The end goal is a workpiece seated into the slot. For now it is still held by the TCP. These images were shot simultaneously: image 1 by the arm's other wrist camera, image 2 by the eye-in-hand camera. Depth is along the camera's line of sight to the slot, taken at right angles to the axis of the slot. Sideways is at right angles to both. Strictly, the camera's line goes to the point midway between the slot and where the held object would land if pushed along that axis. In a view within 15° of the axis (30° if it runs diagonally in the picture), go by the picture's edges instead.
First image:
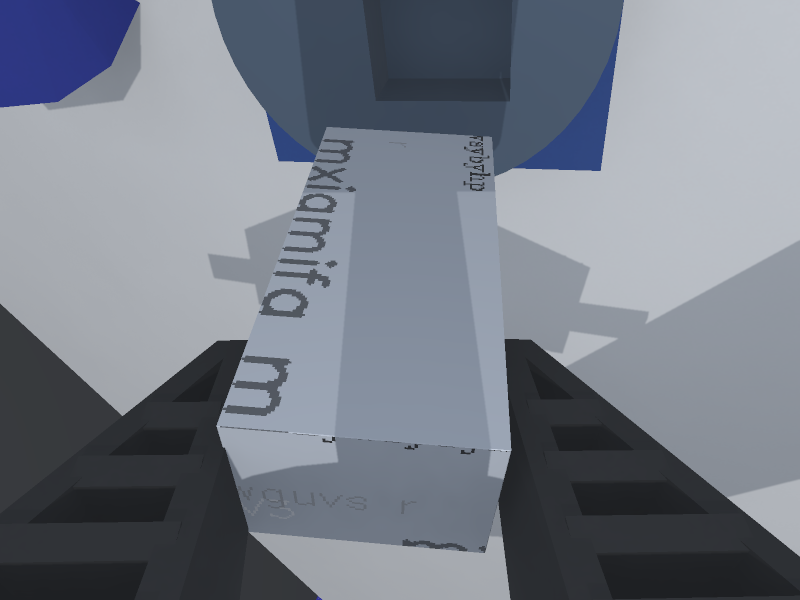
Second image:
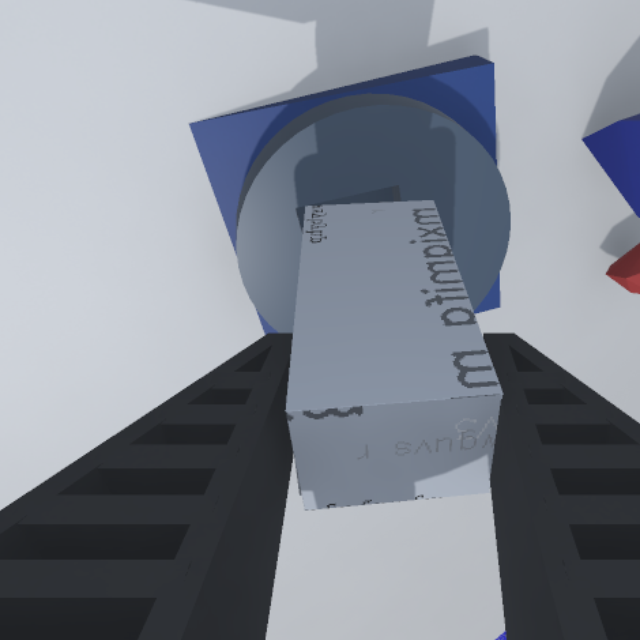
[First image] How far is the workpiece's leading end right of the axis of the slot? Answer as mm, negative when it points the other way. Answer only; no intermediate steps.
5.0
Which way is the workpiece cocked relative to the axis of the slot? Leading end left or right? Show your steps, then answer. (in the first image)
Leading end at (407, 184)
50 mm back along its center line: (375, 414)
If it were straight, that would be at (314, 410)
The difference has a component of 55.7 px right
At about 8.54 px/mm, that's 55.7 / 8.54 = 6.5 mm
Its back end leans asin(6.5 / 50) = 7° that way, so its leading end points left
=> left
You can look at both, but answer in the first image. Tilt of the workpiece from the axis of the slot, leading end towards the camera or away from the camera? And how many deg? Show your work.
Leading end at (407, 184)
50 mm back along its center line: (375, 414)
If it were straight, that would be at (314, 410)
The difference has a component of 16.3 px towards the camera
At about 4.9 px/mm, that's 16.3 / 4.9 = 3.3 mm
Its back end leans asin(3.3 / 50) = 4° that way, so its leading end points away from the camera
=> away, 4°
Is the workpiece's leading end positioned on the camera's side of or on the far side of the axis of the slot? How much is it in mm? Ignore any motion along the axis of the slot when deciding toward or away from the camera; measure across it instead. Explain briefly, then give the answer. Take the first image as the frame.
The first image: leading end at (407, 184), slot at (438, 48)
The second image: leading end at (372, 245), slot at (355, 232)
Let g be the gap along the axis, d the offset away from the first image's camera, and s the offset to the right in the first image
s ≈ 5.0 mm
In the first image it looks 22.1 mm out along the axis: 0.39 g + 0.92 d - 0.04 s = 22.1
In the second image it looks 4.0 mm out along the axis: 0.45 g - 0.72 d - 0.53 s = 4.0
Solving: g = 31.9 mm, d = 10.7 mm
=> far side, 10.7 mm
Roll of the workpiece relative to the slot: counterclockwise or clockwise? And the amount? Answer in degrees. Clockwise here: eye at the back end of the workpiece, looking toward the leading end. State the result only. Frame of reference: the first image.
clockwise, 7°
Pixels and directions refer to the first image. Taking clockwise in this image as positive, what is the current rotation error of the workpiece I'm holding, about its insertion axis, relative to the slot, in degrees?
+7°
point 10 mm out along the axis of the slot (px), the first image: (428, 68)
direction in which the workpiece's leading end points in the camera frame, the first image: [0.08, -0.67, 0.74]
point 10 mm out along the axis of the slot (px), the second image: (361, 248)
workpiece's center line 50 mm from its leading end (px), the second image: (390, 402)
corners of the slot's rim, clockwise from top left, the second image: (295, 208), (398, 184), (408, 254), (313, 277)
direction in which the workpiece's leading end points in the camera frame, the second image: [-0.11, -0.59, 0.80]
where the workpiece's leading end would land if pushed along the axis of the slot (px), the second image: (348, 192)
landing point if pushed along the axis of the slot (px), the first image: (439, 105)
